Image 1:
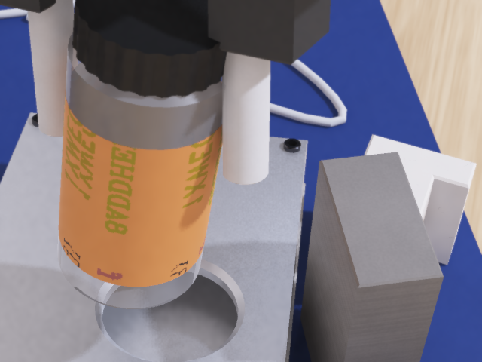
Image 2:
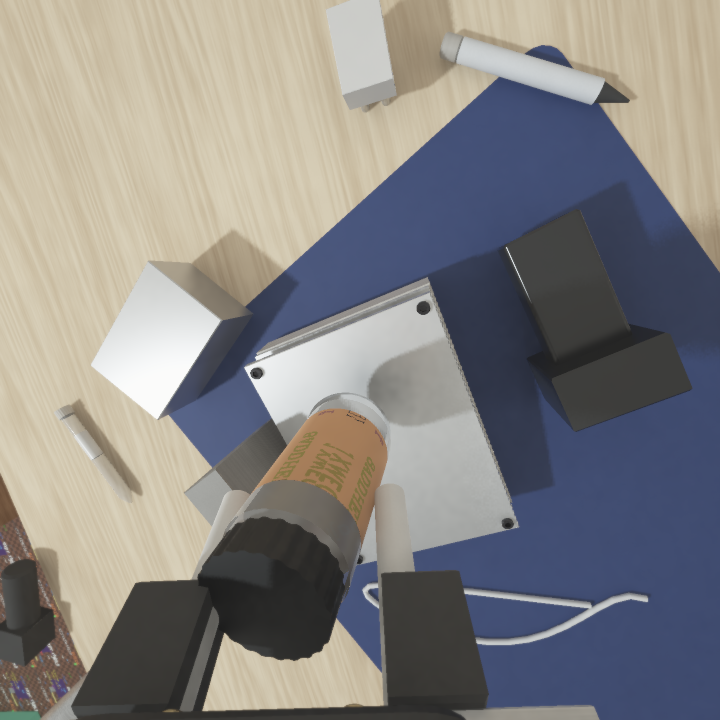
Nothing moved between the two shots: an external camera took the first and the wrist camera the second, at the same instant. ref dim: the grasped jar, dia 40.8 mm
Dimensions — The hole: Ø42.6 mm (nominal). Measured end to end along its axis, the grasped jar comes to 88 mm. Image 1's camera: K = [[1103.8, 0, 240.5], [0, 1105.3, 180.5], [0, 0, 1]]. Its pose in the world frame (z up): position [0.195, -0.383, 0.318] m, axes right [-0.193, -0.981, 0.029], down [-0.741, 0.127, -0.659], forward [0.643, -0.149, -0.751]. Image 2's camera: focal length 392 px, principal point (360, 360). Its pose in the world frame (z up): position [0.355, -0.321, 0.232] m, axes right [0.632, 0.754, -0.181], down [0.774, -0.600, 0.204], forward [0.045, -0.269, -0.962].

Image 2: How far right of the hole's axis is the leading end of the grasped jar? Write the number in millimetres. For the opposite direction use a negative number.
1.0

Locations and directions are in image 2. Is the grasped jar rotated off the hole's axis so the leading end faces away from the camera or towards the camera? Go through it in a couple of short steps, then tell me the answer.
Leading end at (348, 436)
50 mm back along its center line: (311, 510)
If it were straight, that would be at (327, 512)
The difference has a component of 3.4 px away from the camera
At about 2.25 px/mm, that's 3.4 / 2.25 = 1.5 mm
Its back end leans asin(1.5 / 50) = 2° that way, so its leading end points towards the camera
So: Towards

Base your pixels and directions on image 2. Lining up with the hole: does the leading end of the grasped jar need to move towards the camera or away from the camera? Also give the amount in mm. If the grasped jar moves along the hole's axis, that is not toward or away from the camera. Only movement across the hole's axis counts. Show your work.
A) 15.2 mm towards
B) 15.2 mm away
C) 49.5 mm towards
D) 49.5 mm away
Image 2: leading end at (348, 436), hole at (348, 430)
Image 1: leading end at (129, 258), hole at (170, 305)
Let g be the gap along the axis, d the offset away from image 2's camera, and s the offset to the right in image 2
s ≈ 1.0 mm
In image 2 it looks 2.5 mm out along the axis: 0.52 g + 0.85 d = 2.5
In image 1 it looks -11.8 mm across the axis (right is positive): 0.73 d - 0.69 s = -11.8
Solving: g = 29.7 mm, d = -15.2 mm
So: B

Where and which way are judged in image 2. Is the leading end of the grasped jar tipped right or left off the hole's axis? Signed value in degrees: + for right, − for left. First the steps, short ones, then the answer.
Leading end at (348, 436)
50 mm back along its center line: (311, 510)
If it were straight, that would be at (327, 512)
The difference has a component of 16.0 px left
At about 2.86 px/mm, that's 16.0 / 2.86 = 5.6 mm
Its back end leans asin(5.6 / 50) = 6° that way, so its leading end points right
So: 6

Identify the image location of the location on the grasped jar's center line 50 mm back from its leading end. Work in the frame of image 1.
(144, 126)

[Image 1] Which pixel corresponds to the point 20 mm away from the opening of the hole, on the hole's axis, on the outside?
(170, 259)

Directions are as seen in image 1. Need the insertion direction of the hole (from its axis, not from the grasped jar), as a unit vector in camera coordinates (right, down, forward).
[-0.05, 0.77, 0.64]

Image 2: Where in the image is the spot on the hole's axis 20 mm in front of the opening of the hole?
(342, 451)

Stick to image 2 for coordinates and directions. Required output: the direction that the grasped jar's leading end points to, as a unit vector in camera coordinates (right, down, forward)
[0.23, -0.34, 0.91]

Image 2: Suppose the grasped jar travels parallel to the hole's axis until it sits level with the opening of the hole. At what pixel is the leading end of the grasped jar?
(356, 407)

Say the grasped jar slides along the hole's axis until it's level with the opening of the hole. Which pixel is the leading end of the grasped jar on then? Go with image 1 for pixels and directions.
(131, 329)

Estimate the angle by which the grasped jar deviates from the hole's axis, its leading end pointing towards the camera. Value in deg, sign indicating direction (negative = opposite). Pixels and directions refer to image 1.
-4

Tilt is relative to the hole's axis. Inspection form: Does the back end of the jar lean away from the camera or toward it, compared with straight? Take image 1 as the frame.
The back end leans 4° toward the camera.
